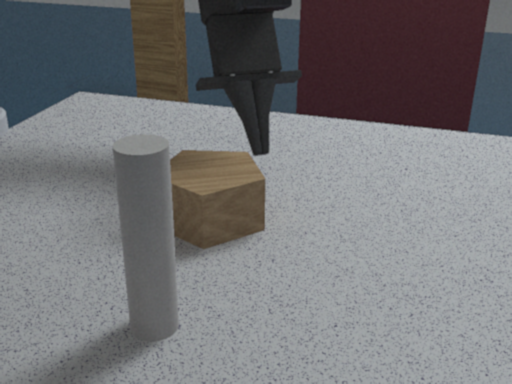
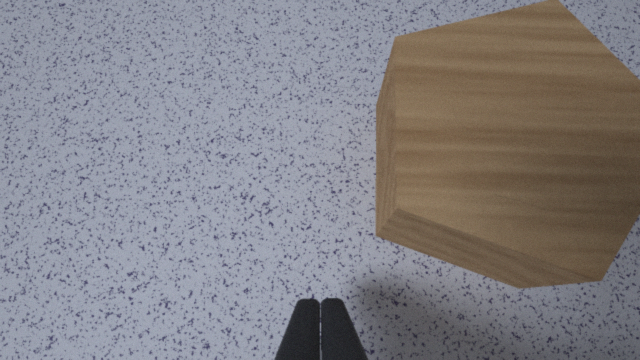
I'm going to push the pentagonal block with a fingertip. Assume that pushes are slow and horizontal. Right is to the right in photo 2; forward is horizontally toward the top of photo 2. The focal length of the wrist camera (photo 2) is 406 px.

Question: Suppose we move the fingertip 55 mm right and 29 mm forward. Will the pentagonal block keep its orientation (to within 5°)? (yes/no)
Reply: no
